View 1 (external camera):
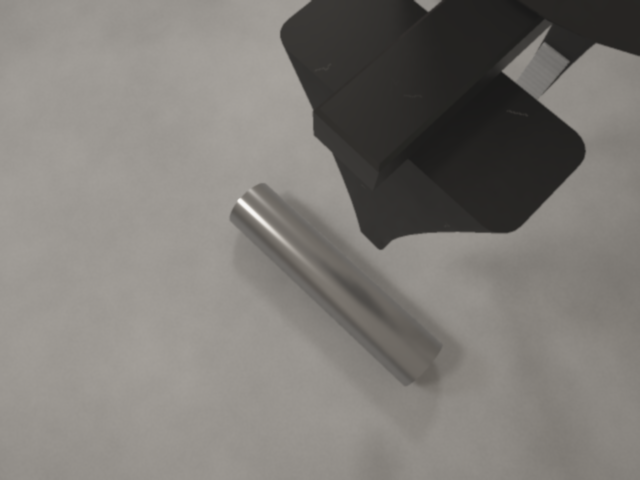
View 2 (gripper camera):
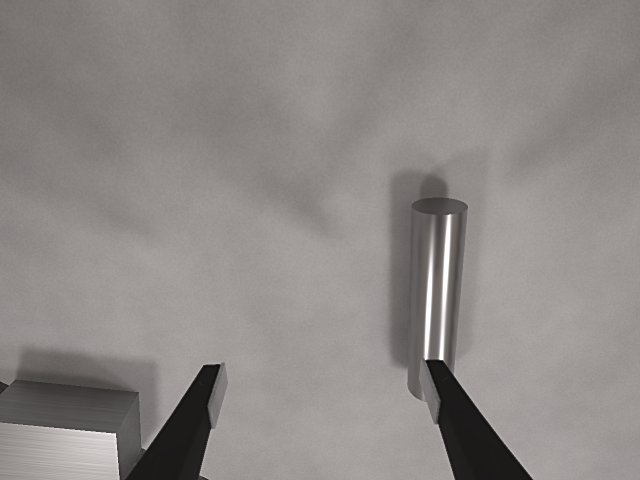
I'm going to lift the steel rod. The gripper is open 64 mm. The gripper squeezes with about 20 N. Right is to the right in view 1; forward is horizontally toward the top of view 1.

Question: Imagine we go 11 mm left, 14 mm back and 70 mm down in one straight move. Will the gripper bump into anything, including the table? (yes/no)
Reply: yes
